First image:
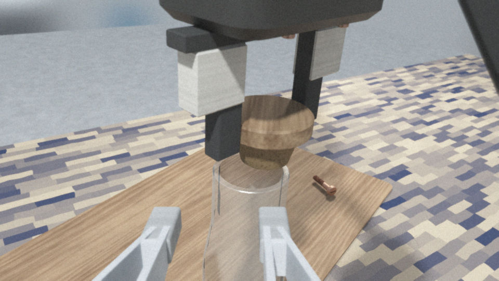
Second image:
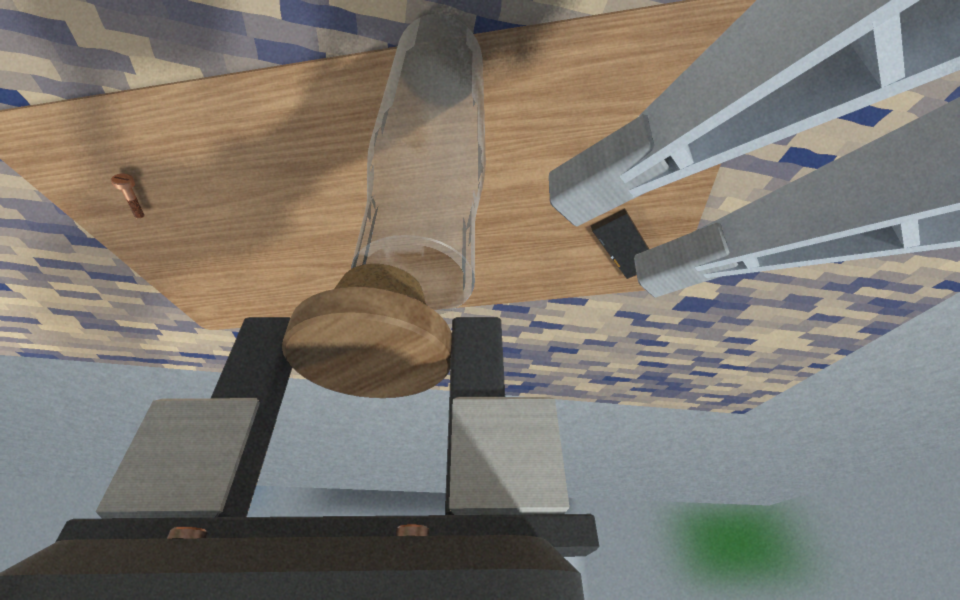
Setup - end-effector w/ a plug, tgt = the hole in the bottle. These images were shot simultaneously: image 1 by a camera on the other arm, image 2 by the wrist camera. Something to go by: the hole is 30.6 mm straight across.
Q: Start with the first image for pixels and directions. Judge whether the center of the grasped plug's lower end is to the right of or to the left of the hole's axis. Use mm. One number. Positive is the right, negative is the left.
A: 5.8

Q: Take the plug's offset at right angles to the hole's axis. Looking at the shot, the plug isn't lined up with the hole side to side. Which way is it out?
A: Right

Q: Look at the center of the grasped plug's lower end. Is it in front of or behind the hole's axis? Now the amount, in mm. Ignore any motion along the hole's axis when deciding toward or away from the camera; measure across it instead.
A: behind, 6.6 mm

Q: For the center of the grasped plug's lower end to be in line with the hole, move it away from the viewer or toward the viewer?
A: toward
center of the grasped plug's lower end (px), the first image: (264, 157)
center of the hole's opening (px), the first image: (251, 169)
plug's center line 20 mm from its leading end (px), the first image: (267, 119)
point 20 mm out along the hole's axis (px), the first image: (254, 132)
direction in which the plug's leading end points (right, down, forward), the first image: [-0.06, 0.88, 0.47]
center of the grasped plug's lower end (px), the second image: (382, 291)
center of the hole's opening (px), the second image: (413, 281)
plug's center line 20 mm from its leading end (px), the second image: (371, 350)
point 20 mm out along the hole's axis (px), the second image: (406, 338)
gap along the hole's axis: 3.7 mm
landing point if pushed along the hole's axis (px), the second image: (384, 281)
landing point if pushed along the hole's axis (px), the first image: (263, 163)
